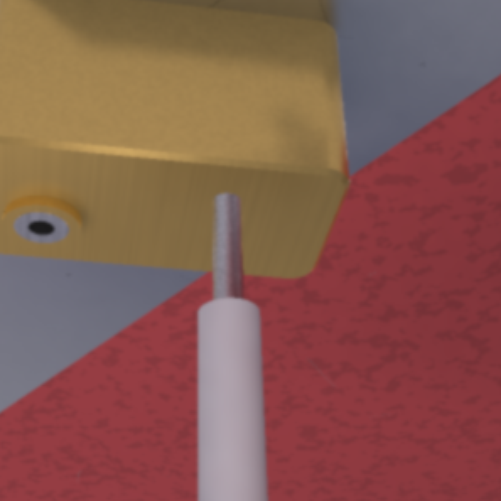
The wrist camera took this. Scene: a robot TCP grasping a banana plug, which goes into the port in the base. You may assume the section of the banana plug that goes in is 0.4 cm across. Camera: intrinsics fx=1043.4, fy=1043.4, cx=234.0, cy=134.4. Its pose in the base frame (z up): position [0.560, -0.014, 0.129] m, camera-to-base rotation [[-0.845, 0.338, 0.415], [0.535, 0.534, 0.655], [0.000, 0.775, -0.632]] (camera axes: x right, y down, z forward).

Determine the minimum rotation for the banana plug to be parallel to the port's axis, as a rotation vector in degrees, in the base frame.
[1, 1, 0]
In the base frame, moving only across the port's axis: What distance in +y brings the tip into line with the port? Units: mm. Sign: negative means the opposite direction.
2.4
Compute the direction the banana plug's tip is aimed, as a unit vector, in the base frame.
[0.02, -0.01, -1.00]
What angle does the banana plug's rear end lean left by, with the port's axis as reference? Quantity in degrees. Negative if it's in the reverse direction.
-1
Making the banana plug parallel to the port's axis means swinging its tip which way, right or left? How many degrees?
1 degree right
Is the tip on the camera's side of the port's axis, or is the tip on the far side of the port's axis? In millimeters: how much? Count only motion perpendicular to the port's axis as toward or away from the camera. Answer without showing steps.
25.2 mm to the camera's side
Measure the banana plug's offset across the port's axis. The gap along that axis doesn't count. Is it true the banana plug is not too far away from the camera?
Yes
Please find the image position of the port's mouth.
[41, 227]
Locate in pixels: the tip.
[226, 198]
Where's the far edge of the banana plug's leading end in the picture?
[225, 204]
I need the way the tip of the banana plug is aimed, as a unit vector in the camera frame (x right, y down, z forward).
[-0.02, -0.78, 0.63]
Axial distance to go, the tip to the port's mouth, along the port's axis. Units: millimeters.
9.8 mm
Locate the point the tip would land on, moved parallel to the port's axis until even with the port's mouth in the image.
[226, 142]
